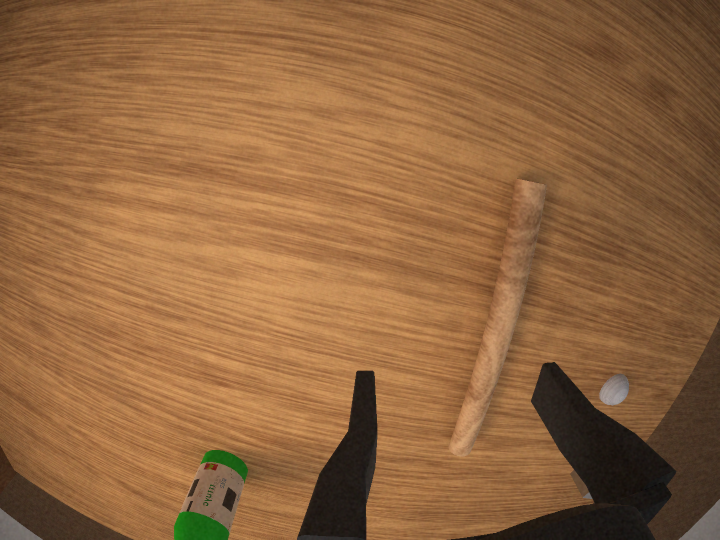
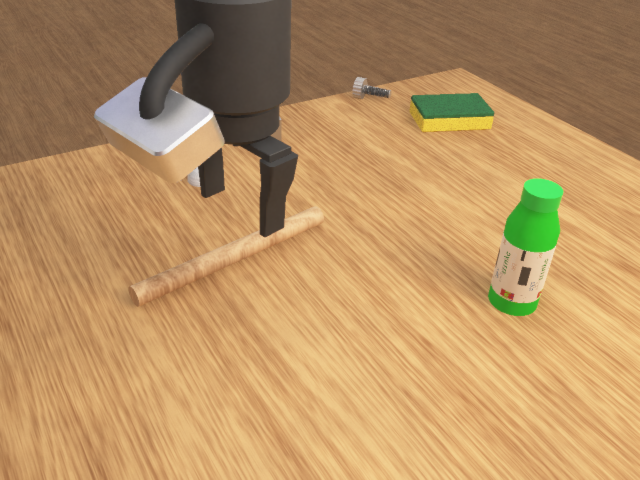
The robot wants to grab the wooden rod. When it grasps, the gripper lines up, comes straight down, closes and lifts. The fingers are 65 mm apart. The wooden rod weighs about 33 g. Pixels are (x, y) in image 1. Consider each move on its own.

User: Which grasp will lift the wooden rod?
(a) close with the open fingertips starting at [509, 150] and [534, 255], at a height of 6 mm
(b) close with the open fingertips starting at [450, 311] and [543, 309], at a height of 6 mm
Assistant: (b)

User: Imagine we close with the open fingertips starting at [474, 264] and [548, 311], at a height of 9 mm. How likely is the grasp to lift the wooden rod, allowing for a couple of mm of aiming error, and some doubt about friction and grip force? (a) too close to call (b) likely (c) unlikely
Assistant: a

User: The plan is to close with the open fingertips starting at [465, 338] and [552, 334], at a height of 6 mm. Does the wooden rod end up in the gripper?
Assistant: Yes

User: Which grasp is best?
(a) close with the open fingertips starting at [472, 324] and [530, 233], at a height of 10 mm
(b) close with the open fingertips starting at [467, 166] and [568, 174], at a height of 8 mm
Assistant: (b)

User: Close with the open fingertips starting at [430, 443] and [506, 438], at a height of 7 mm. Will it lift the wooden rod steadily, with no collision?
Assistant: Yes

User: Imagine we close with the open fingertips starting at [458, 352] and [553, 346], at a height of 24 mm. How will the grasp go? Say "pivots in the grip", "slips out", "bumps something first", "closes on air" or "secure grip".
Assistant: closes on air

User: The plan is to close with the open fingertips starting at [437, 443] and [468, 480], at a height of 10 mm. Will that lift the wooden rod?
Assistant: No

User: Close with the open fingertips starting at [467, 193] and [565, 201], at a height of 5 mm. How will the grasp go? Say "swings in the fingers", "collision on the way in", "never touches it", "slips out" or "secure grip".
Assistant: secure grip

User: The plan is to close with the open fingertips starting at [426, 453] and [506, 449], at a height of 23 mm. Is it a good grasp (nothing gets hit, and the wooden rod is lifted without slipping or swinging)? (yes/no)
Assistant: no
